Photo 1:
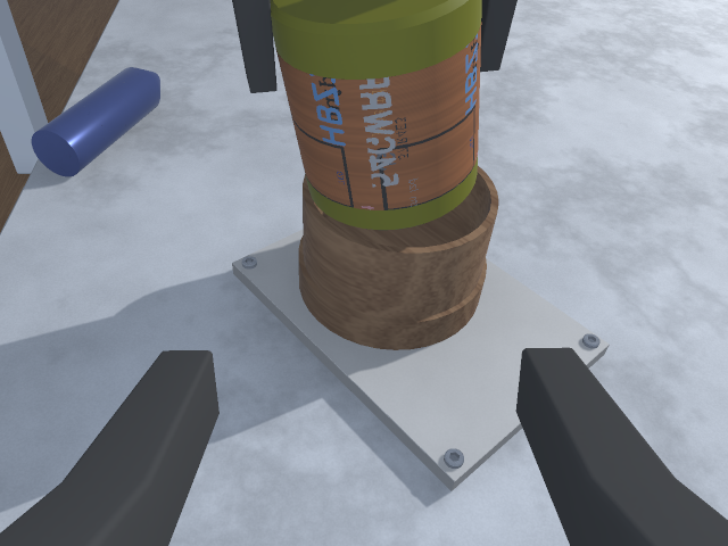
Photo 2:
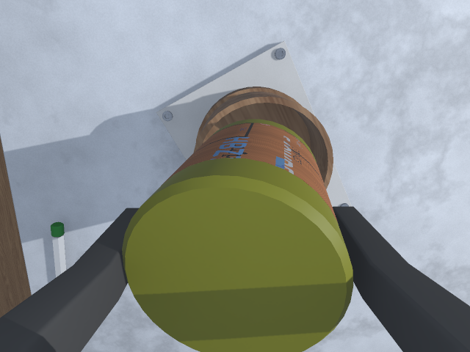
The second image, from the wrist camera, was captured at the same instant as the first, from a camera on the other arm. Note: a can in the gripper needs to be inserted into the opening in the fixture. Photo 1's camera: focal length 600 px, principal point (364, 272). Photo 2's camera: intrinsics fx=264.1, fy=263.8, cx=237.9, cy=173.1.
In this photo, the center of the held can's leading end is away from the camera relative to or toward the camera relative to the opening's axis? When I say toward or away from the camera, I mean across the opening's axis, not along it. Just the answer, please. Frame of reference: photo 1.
Toward

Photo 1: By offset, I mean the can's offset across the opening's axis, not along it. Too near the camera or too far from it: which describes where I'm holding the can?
Too near the camera.

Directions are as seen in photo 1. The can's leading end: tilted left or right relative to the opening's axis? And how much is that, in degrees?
Right, 10°

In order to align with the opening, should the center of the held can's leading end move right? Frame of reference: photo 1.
Yes
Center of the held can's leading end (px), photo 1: (392, 176)
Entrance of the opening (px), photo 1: (400, 188)
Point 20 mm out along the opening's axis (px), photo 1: (406, 142)
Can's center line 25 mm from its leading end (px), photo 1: (385, 117)
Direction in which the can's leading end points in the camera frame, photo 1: [0.12, 0.68, 0.73]
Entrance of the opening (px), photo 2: (262, 169)
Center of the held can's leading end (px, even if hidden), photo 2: (255, 179)
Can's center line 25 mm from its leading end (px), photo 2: (249, 203)
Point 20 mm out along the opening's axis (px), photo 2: (268, 185)
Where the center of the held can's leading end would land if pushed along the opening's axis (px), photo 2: (253, 174)
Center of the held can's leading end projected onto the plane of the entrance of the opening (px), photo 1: (390, 193)
